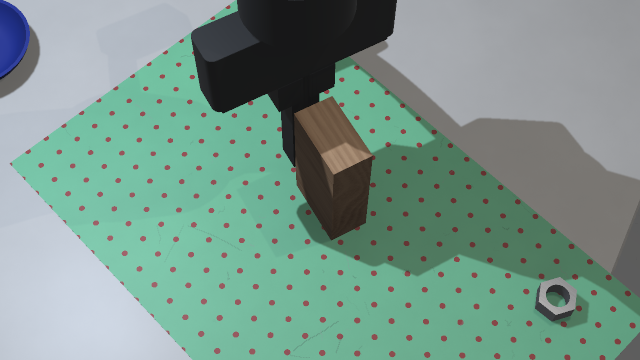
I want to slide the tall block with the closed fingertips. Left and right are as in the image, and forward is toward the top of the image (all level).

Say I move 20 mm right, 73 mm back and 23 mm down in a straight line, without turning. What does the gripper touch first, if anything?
The tall block
